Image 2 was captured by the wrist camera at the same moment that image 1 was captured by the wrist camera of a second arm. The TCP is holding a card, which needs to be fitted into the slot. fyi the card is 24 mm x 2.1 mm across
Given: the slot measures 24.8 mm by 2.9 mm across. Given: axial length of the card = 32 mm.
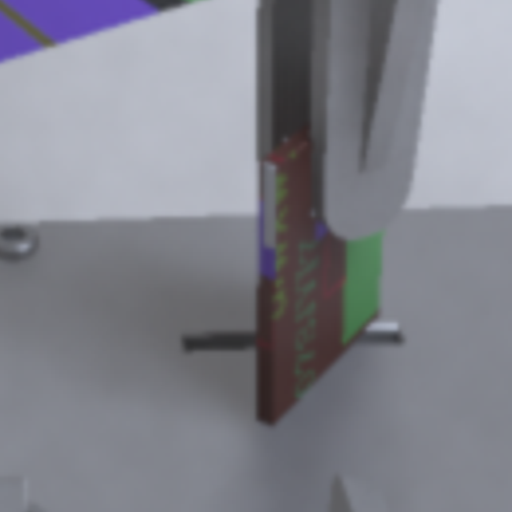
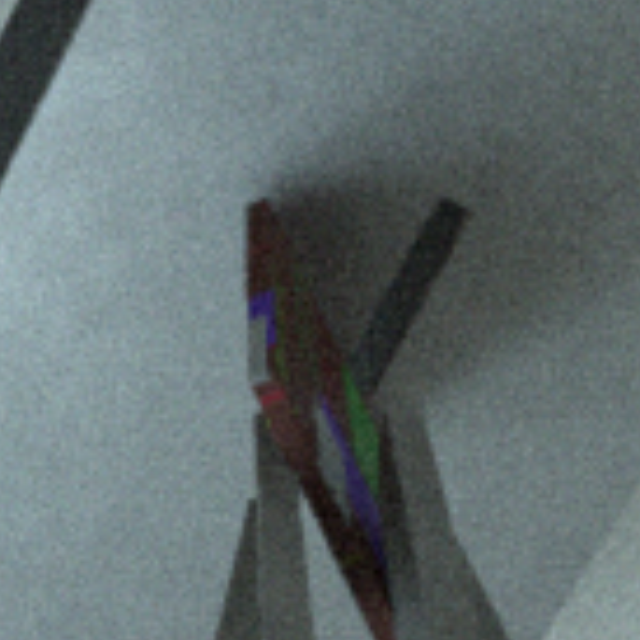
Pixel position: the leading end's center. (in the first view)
[320, 367]

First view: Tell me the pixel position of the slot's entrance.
[292, 338]

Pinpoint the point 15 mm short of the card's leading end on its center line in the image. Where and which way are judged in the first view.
[323, 254]

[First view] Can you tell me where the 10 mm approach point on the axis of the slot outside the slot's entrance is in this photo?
[296, 266]

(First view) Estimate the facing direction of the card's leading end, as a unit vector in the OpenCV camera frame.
[0.04, 0.90, 0.43]

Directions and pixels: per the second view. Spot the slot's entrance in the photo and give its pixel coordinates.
[386, 329]

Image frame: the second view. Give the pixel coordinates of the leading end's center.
[313, 322]

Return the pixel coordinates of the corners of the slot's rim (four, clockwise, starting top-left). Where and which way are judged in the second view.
[439, 199], [470, 213], [335, 454], [305, 440]

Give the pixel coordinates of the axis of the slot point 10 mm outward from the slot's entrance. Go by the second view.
[392, 384]

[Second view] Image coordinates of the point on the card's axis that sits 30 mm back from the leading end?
[333, 511]

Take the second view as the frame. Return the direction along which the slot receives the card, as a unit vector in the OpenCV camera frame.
[0.05, -0.22, 0.97]

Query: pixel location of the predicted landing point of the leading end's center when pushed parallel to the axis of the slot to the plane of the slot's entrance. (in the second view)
[313, 321]

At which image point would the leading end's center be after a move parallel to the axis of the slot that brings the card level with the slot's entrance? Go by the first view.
[319, 369]

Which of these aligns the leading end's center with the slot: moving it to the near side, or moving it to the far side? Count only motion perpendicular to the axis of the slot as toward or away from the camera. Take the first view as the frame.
Far side

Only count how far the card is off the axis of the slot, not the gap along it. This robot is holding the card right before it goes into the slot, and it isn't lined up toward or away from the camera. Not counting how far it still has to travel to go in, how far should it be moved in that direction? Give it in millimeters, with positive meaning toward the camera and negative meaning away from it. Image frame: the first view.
-5.2 mm

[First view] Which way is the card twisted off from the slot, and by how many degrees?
Counterclockwise, 50.8°

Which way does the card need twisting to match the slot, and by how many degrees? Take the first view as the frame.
Clockwise, 50.8°

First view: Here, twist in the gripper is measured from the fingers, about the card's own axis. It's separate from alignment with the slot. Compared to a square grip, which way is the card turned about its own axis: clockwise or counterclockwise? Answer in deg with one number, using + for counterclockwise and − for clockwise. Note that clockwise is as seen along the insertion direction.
+24.2
